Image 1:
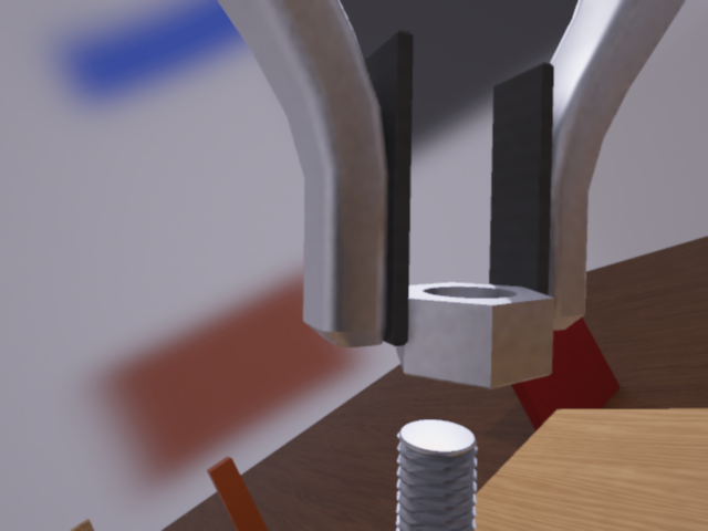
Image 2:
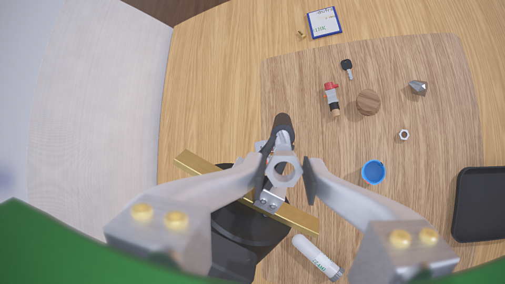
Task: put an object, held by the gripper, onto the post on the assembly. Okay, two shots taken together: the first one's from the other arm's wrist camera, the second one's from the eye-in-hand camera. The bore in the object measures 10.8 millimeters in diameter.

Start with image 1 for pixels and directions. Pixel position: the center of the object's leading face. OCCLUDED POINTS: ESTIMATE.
(467, 363)

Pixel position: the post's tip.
(437, 434)

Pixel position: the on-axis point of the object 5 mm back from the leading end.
(468, 321)

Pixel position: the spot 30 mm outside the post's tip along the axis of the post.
(441, 196)

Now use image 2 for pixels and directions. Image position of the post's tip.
(282, 152)

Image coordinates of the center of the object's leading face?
(284, 165)

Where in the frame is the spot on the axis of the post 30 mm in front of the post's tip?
(282, 172)

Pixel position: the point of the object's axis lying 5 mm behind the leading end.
(284, 169)

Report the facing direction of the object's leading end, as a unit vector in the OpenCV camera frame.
[0.16, -0.25, 0.96]

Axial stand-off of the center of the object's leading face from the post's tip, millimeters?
10.0 mm

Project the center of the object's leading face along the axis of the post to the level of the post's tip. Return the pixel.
(284, 159)

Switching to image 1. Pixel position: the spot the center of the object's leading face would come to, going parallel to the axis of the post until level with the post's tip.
(465, 446)

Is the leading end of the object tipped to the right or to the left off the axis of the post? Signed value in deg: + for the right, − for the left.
0

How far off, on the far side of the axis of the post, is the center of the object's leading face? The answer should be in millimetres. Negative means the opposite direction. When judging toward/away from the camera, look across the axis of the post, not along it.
-2.7

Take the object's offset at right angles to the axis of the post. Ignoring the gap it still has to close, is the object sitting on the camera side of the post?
Yes

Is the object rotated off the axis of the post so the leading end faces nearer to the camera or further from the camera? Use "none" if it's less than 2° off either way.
none

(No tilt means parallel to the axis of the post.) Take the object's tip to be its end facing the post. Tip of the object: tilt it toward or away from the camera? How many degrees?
Toward, 2°

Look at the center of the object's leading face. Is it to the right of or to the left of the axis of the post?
right

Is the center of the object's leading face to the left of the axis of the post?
no
